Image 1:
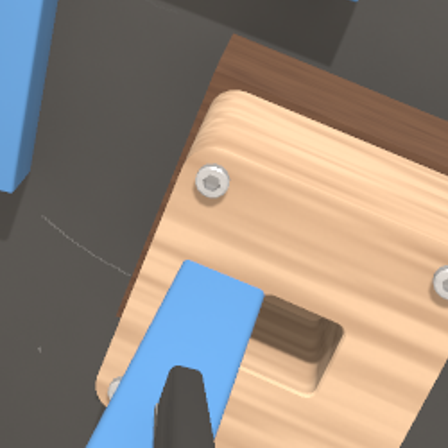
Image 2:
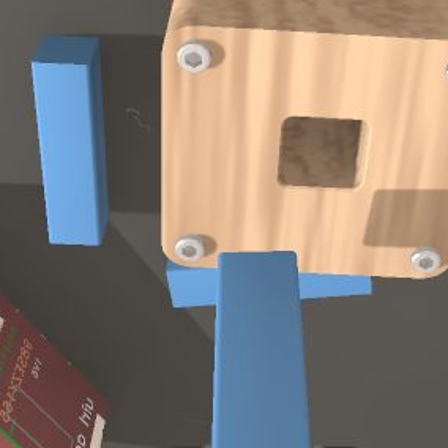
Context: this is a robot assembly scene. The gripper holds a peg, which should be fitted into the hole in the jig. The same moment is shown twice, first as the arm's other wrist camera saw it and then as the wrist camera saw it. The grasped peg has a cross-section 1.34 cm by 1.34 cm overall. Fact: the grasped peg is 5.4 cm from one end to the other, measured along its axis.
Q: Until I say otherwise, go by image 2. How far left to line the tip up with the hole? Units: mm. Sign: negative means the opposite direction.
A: -12.2
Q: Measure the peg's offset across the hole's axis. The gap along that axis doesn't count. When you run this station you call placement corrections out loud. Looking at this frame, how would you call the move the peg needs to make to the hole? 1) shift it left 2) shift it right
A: 2
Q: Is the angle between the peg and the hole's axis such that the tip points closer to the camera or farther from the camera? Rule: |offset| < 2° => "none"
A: closer
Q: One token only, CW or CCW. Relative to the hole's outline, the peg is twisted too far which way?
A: CCW
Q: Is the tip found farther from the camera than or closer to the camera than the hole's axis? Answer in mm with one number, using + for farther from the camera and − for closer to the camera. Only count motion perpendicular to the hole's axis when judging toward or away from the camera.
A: 14.4
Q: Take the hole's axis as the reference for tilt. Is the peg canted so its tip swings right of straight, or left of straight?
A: Left
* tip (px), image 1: (212, 309)
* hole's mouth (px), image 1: (287, 346)
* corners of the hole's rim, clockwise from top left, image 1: (262, 292), (346, 329), (311, 398), (230, 362)
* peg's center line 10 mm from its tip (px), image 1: (196, 346)
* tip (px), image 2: (257, 279)
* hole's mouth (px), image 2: (323, 154)
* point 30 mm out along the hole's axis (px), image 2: (333, 271)
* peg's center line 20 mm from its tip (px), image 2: (259, 378)
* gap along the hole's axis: 16.1 mm
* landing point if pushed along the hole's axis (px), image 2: (259, 218)
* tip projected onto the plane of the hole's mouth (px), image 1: (226, 259)
